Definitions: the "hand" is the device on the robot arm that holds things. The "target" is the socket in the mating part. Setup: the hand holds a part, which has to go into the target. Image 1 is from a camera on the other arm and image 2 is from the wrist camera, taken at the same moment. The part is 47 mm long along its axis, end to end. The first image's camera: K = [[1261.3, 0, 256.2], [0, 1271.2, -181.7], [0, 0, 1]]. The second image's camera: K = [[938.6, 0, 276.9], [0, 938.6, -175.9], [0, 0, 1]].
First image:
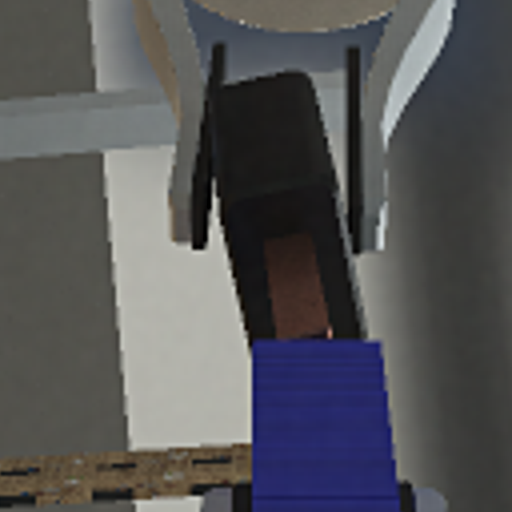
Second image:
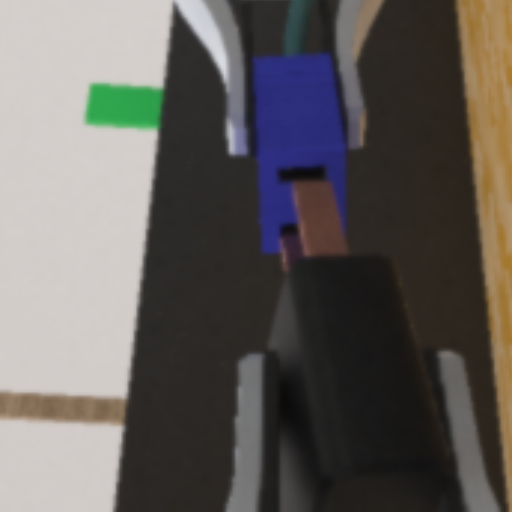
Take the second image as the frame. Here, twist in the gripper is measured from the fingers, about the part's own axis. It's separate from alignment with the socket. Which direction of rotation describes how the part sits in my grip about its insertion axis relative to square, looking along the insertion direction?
Clockwise

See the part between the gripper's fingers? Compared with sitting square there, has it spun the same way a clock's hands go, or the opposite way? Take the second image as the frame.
It has spun the same way as a clock's hands, by 11°.

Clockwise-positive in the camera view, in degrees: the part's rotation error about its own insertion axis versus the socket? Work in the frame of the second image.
10°

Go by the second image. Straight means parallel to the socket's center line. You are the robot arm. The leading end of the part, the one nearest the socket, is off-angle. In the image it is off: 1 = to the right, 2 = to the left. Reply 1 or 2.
2

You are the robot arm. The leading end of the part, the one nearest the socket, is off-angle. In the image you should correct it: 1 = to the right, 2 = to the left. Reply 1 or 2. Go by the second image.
1

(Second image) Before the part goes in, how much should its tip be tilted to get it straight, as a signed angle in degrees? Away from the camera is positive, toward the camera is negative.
+5°

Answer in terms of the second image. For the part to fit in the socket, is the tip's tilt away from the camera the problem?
No

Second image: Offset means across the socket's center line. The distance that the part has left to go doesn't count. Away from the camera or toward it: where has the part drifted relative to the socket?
Toward it

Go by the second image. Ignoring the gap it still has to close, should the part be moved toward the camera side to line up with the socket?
No

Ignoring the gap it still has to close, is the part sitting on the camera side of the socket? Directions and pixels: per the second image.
Yes
